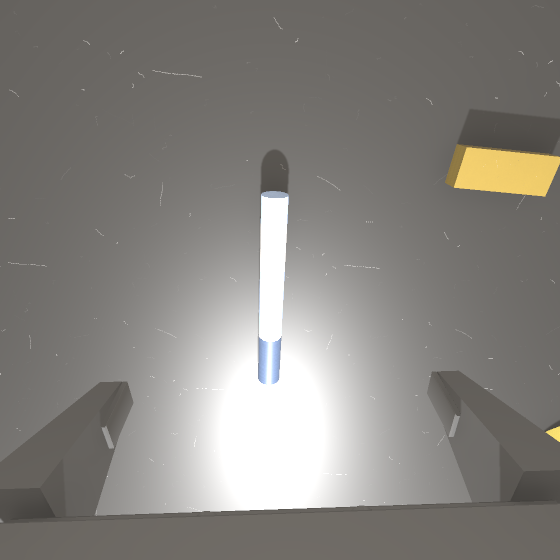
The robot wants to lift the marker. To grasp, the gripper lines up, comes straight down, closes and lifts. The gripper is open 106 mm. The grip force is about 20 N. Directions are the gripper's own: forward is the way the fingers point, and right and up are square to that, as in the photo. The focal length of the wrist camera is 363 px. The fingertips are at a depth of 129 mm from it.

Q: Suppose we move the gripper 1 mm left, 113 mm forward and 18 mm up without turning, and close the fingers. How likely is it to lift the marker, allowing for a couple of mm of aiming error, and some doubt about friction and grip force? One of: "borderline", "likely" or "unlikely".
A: likely

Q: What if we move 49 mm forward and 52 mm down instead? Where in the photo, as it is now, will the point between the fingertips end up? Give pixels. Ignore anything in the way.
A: (280, 392)

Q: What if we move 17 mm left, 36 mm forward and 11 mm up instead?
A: (239, 308)
